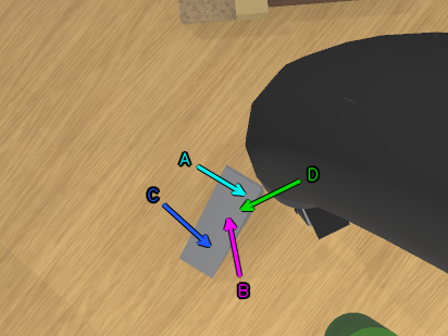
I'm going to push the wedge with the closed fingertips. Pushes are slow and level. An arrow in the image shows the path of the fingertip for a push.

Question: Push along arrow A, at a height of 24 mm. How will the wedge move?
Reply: It slides, and turns clockwise by about 40° (seen from above).

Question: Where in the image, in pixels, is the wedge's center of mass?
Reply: (227, 211)

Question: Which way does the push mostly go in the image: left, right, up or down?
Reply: right
